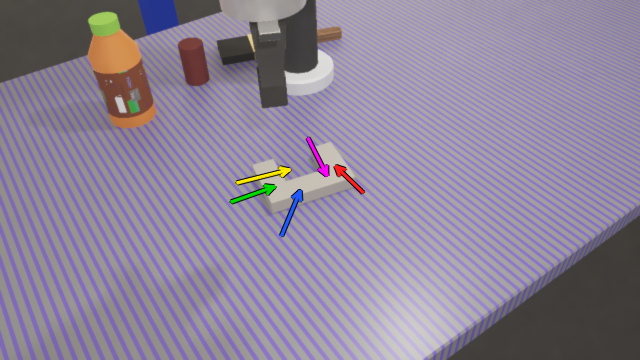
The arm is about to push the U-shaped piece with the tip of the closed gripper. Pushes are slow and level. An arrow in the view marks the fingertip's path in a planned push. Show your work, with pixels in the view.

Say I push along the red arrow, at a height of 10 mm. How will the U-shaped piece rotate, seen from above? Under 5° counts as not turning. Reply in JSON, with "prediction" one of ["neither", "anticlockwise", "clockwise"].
Center of mass: (305, 178)
Path: (362, 192) to (336, 166)
Looking along the push, its line passes 36 mm right of the center of mass.
Pushing on the right turns it counterclockwise.
Answer: {"prediction": "anticlockwise"}
